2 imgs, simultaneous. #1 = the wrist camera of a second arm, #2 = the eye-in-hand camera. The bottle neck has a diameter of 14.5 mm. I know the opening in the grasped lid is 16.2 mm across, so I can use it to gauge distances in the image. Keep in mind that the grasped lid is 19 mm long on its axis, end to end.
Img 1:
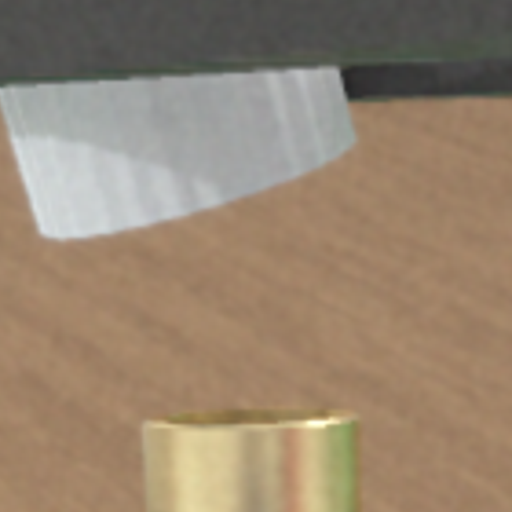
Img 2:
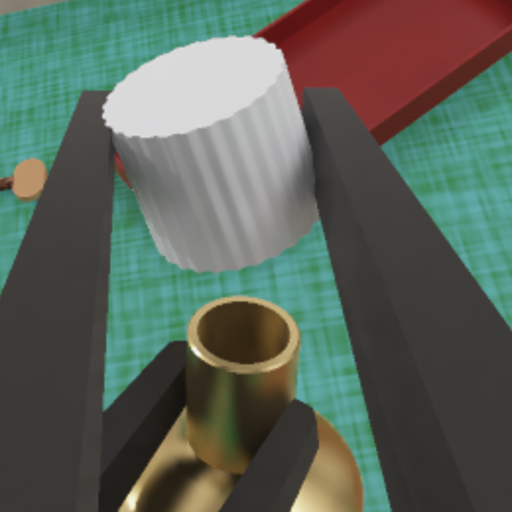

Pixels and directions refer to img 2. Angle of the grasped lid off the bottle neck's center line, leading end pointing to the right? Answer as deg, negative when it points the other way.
18

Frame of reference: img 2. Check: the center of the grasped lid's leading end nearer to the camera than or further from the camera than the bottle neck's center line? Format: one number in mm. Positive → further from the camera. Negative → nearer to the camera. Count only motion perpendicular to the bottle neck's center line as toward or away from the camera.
4.0
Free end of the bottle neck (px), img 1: (251, 415)
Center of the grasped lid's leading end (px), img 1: (196, 185)
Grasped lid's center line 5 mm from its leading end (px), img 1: (176, 111)
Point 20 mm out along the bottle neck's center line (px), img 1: (243, 108)
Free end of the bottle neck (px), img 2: (243, 331)
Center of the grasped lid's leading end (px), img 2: (238, 213)
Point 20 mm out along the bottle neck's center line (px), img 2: (249, 200)
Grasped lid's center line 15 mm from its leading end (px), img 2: (201, 113)
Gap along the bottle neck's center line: 15.3 mm
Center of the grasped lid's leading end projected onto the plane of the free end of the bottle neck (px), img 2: (234, 310)
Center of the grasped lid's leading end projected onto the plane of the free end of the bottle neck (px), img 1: (203, 414)
